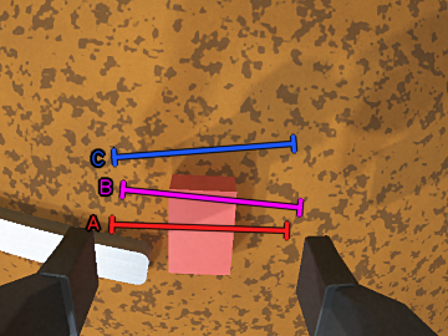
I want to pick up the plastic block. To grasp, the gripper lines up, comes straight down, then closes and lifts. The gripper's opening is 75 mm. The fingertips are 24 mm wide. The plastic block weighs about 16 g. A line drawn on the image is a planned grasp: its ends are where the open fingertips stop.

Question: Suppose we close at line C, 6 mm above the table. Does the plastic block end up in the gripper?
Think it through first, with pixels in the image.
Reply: Open fingertips: (114, 157) and (293, 143)
Way in: clear.
The fingers overlap it by 10 mm from their tips.
They only catch its edge, so the first finger pushes it aside.
Answer: No.
